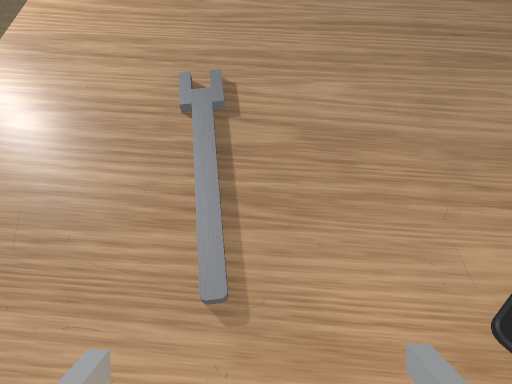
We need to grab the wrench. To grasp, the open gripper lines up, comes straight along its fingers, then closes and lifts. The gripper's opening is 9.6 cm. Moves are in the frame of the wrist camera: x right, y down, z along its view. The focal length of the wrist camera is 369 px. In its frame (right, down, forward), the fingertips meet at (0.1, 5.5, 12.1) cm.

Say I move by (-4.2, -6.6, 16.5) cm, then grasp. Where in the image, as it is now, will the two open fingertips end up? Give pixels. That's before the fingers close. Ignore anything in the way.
(140, 178) and (264, 176)

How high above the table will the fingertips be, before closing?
0.7 cm

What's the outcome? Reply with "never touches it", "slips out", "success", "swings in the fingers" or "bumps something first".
success

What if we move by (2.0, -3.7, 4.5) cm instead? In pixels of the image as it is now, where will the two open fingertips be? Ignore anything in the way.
(196, 233) and (409, 229)

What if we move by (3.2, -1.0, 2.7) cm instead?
(217, 305) and (457, 301)
